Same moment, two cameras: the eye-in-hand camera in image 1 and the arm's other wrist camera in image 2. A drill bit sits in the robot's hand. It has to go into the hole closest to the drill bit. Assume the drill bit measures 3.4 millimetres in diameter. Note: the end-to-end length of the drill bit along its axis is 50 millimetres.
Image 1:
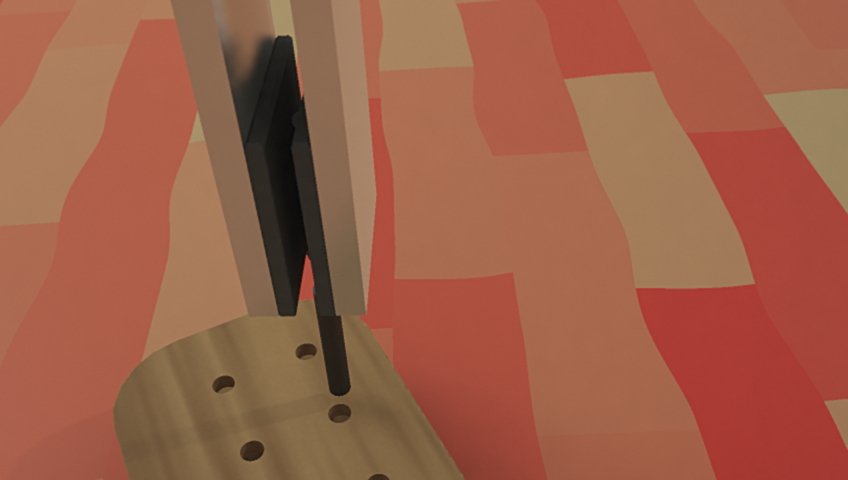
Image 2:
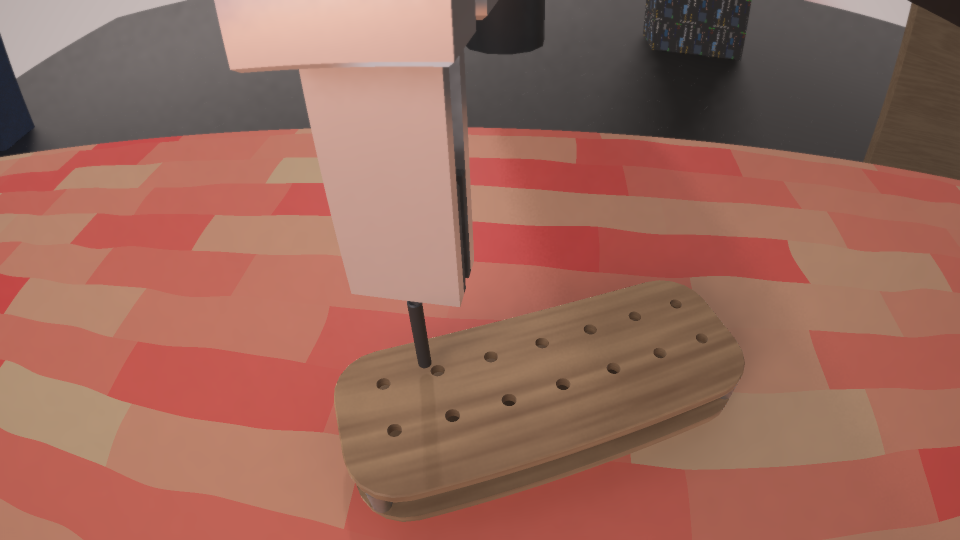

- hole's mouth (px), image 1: (339, 413)
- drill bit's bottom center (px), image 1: (340, 388)
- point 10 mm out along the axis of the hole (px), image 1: (333, 372)
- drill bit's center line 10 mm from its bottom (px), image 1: (333, 346)
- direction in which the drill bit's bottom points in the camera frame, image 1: [0.03, 0.74, 0.67]
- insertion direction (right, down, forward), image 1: [0.03, 0.74, 0.67]
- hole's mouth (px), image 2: (437, 370)
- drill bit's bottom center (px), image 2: (425, 363)
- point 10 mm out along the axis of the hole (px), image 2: (433, 345)
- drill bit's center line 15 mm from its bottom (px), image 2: (418, 324)
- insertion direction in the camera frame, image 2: [0.03, 0.74, 0.67]
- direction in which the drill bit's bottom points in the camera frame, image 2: [0.03, 0.74, 0.67]
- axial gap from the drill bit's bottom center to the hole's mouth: 2.1 mm
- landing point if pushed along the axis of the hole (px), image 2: (425, 368)
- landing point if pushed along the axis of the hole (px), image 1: (341, 397)
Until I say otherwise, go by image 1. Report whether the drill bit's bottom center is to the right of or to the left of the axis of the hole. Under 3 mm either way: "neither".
neither
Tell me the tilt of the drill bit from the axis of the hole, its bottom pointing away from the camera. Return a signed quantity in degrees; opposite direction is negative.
0
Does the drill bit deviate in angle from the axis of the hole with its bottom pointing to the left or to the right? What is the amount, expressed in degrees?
0°
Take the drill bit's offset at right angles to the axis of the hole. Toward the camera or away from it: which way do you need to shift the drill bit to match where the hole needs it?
Toward
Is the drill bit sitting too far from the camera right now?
Yes
